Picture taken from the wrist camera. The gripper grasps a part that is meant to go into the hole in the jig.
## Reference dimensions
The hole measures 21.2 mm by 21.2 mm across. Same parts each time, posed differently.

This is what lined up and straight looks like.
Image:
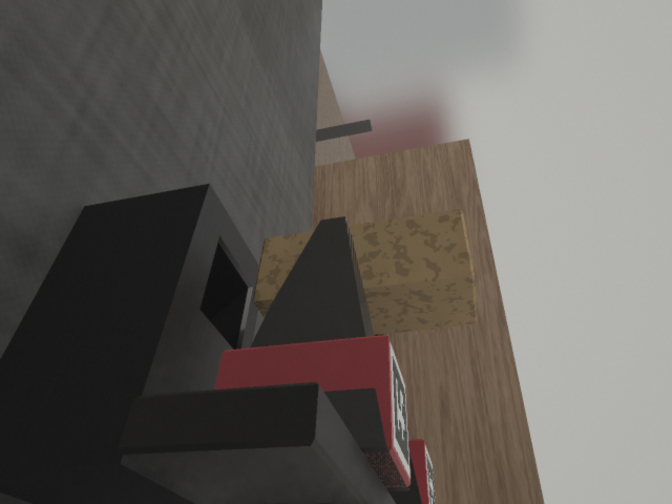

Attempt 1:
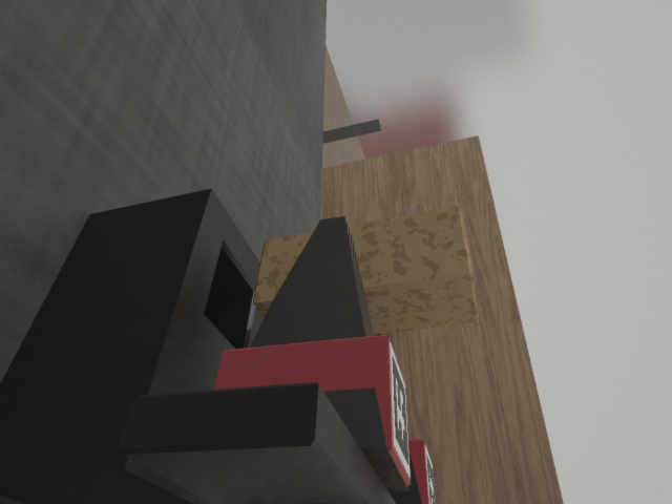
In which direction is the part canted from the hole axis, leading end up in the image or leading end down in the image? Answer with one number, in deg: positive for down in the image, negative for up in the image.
0
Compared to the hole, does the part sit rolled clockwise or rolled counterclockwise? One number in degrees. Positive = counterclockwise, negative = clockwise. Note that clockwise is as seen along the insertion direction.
0
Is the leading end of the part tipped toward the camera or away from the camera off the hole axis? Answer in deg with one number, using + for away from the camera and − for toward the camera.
0
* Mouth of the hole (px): (234, 300)

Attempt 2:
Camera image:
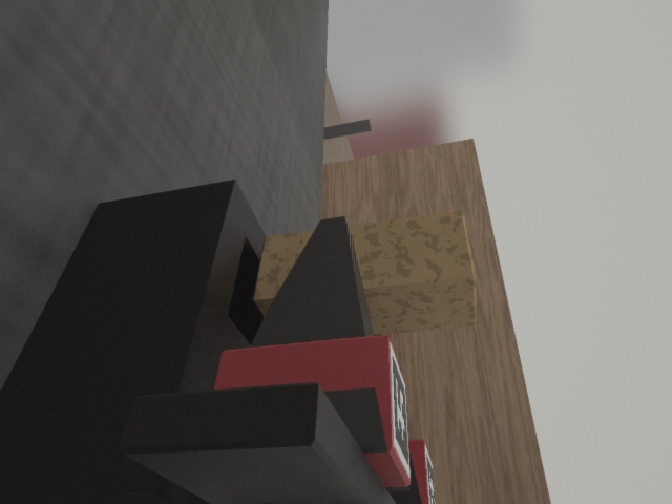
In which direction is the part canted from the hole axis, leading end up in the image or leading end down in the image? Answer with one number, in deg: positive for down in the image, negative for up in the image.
-1
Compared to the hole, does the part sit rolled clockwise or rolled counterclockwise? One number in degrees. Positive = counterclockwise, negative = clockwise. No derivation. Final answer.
0
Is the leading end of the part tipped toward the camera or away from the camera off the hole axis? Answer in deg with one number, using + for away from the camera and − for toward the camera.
-1
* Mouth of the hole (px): (255, 301)

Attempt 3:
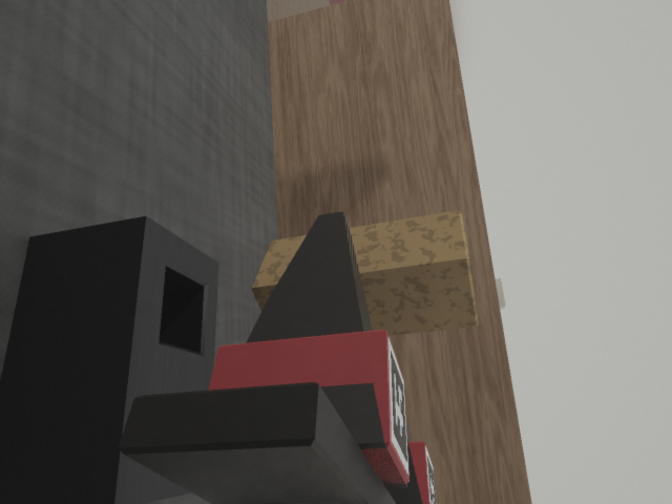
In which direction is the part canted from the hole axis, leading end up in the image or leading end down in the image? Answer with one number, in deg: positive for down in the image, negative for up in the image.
0
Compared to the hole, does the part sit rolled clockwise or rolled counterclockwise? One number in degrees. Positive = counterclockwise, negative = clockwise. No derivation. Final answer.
-34
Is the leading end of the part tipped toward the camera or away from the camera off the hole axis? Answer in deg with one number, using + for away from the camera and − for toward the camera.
+1
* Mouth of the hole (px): (186, 310)

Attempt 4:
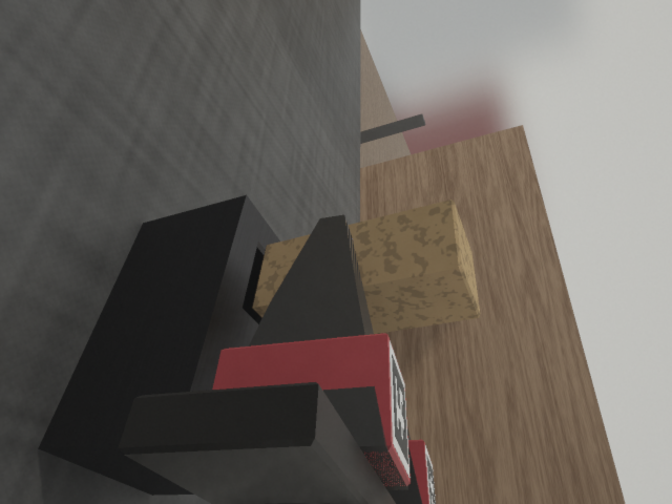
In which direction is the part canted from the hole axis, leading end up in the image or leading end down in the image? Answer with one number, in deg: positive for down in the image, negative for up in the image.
+1
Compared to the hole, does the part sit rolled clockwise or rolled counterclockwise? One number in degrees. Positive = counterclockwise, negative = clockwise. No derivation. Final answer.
0
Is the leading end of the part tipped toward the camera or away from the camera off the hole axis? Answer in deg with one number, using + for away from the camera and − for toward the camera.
+1
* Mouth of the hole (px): (270, 295)

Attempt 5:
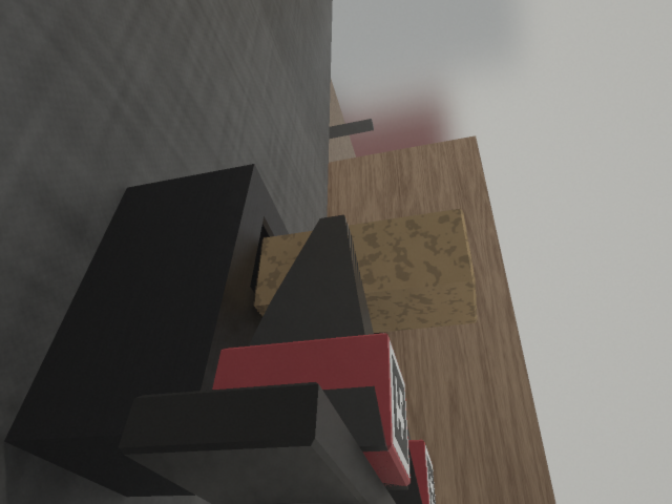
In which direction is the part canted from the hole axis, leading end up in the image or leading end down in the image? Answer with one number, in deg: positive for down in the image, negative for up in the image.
0
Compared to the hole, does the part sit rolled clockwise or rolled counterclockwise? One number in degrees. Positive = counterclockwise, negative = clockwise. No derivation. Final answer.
+5
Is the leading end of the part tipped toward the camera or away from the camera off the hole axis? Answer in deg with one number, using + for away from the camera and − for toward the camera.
0
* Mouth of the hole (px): (273, 276)

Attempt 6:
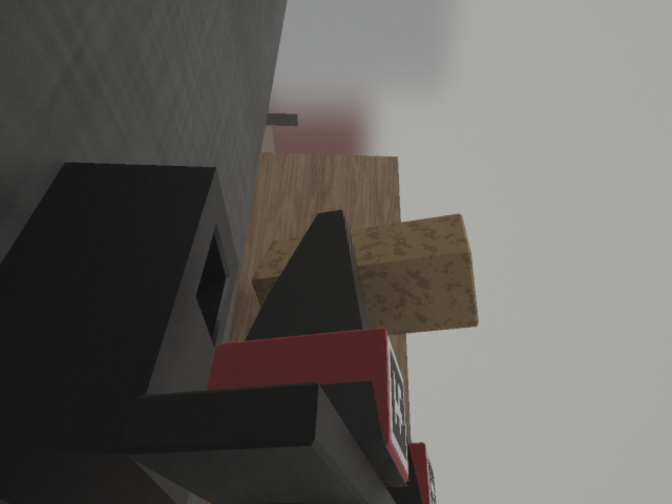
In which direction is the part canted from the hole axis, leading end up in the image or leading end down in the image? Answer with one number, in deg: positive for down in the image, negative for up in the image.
+9
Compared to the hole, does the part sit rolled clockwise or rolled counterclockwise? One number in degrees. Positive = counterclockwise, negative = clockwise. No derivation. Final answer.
-21
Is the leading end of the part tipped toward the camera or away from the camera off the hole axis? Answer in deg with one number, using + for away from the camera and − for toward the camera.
+13
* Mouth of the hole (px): (215, 285)

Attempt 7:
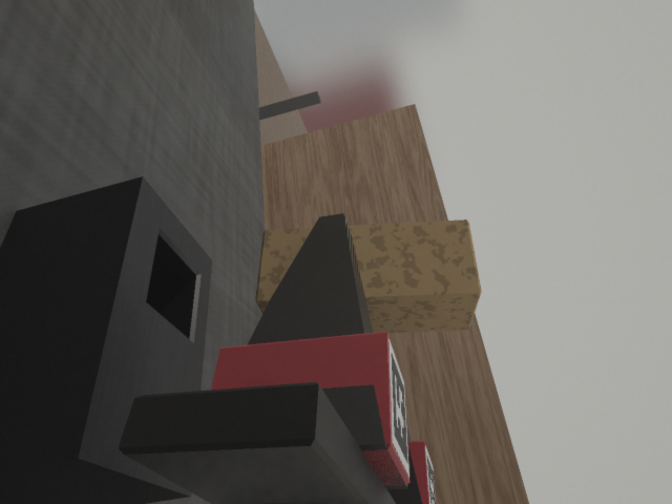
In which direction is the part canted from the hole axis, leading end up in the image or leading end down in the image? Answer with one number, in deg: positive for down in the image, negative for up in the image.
-10
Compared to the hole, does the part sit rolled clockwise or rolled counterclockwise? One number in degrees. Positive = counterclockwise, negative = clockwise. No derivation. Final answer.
+3
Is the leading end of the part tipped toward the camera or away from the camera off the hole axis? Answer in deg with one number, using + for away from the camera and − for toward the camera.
-4
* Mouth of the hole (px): (177, 286)
